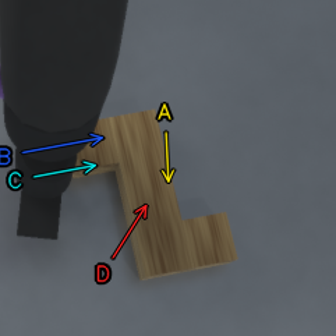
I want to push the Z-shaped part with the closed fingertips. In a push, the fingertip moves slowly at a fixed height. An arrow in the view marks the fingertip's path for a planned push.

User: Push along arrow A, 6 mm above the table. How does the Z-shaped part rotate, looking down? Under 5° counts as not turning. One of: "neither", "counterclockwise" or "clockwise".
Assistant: neither
